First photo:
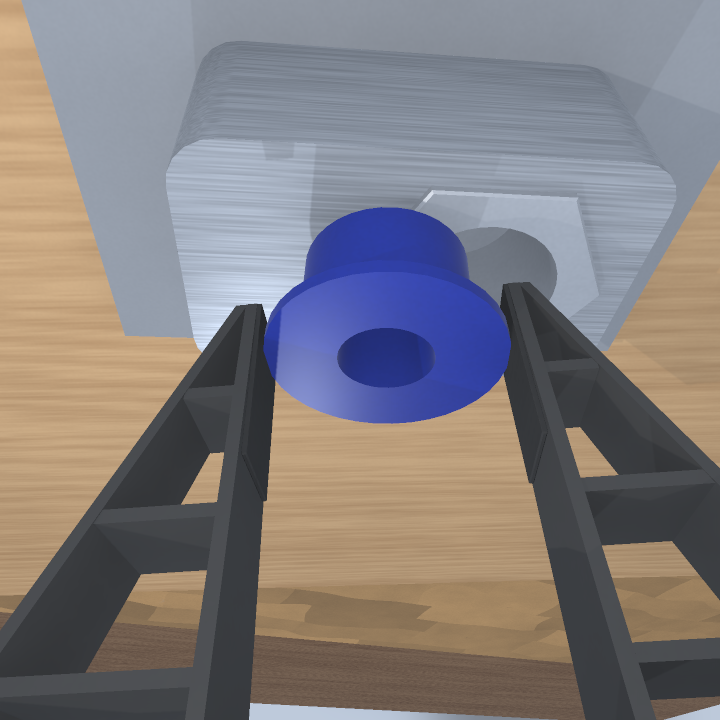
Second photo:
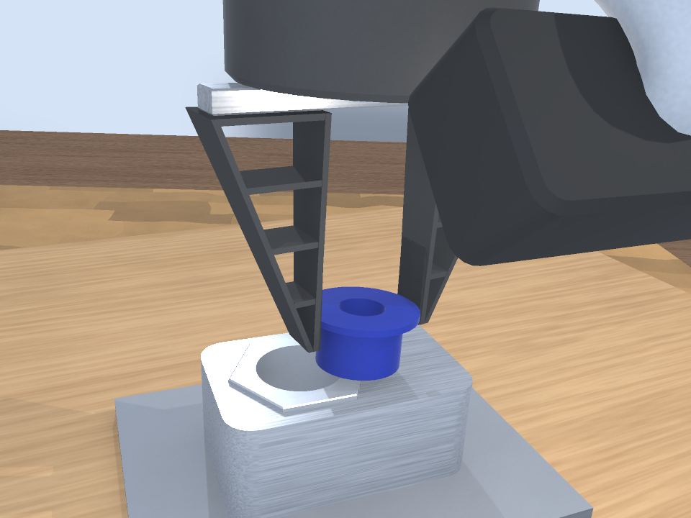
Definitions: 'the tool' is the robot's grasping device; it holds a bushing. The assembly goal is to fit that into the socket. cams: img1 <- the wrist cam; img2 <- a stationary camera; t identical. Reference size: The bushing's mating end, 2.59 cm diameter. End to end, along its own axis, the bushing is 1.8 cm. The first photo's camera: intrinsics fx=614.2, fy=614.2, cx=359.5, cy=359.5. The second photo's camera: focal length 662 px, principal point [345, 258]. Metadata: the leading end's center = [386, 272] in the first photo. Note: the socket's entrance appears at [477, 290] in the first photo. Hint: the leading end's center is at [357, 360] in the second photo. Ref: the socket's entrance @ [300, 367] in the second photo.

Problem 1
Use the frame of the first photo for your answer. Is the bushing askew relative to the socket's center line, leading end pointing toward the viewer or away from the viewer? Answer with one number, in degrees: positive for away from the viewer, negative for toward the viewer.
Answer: -2

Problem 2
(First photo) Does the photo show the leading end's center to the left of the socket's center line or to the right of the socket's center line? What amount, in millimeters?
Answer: 14.3 mm left

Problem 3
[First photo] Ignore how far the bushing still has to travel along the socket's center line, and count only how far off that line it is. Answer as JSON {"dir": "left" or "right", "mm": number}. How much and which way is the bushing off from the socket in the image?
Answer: {"dir": "left", "mm": 14.3}

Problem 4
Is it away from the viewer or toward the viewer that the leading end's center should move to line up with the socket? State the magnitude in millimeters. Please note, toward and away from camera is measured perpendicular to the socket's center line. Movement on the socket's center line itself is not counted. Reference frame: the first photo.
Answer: 10.1 mm away

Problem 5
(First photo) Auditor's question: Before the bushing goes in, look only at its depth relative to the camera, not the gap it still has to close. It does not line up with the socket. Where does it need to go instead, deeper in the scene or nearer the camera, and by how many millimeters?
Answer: Deeper in the scene, 10.1 mm
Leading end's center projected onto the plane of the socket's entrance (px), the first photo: [385, 261]
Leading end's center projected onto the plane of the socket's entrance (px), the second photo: [357, 367]
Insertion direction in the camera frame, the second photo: [-0.04, 0.93, 0.37]
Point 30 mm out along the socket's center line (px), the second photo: [301, 277]
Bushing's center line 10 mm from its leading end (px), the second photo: [359, 330]
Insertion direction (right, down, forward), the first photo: [-0.03, -0.76, 0.65]
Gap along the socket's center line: 2.6 mm

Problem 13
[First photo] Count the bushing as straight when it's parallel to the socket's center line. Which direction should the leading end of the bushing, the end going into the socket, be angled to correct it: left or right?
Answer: left
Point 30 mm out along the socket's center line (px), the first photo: [510, 437]

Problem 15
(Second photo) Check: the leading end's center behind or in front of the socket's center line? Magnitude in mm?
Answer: 0.7 mm behind

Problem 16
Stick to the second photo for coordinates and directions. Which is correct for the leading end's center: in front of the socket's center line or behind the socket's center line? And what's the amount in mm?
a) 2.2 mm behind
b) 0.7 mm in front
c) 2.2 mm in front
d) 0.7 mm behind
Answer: d
